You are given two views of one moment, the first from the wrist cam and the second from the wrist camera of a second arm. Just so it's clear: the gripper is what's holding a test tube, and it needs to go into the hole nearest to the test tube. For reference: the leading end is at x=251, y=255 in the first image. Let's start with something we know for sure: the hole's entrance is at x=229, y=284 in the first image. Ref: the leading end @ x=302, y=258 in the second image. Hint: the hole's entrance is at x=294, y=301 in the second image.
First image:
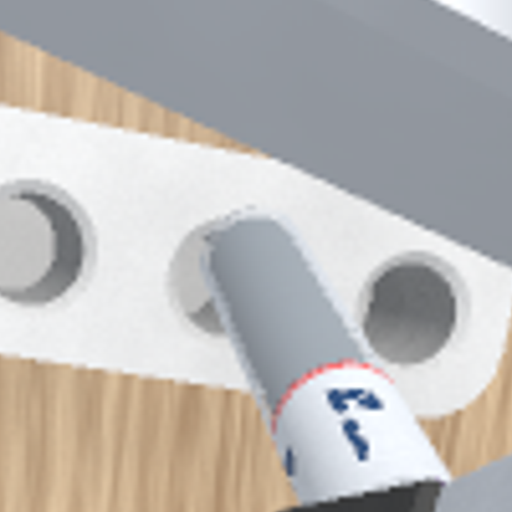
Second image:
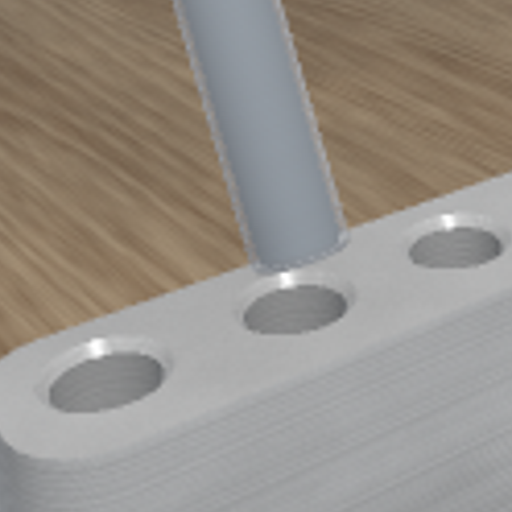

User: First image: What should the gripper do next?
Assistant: Swing the test tube's tail end 21 degrees up in the image, pivoting on its leading end. Move the test tube 0.8 mm left and 4.3 mm down in the image. Then slide it straight in.
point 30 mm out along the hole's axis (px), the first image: x=286, y=296
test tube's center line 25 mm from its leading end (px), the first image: x=293, y=337
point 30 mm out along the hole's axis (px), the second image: x=278, y=122
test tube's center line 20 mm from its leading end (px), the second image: x=265, y=130
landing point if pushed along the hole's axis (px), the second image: x=307, y=312
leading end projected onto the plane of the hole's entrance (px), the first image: x=235, y=253
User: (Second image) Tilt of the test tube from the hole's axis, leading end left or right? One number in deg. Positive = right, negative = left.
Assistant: +11
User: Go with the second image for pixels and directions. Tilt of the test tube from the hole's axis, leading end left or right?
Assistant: right
